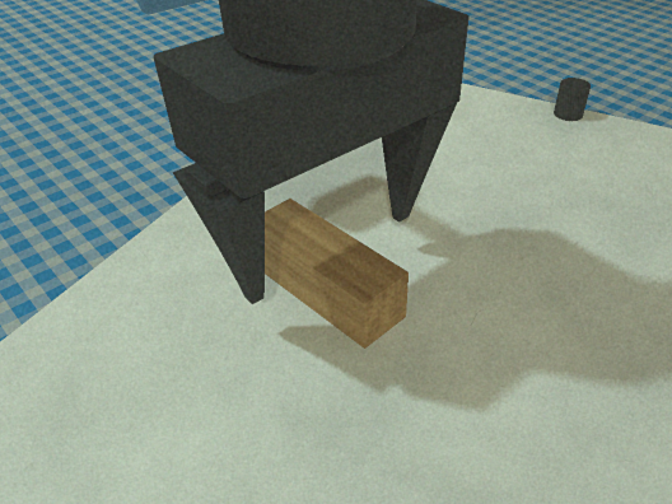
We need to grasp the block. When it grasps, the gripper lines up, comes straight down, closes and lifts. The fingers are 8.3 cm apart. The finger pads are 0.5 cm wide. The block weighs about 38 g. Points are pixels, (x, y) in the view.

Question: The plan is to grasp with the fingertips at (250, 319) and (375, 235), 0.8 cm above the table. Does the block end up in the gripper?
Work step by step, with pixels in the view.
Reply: Way in: clear.
The fingers overlap it by 2.1 cm from their tips.
Width at the pads: 2.7 cm
Once gripped, the pads press on it head-on.
Weight: about 38 g
Center of mass: (325, 268), 0.5 cm horizontally from the middle of where it's gripped
The pads can hold that.
Answer: Yes
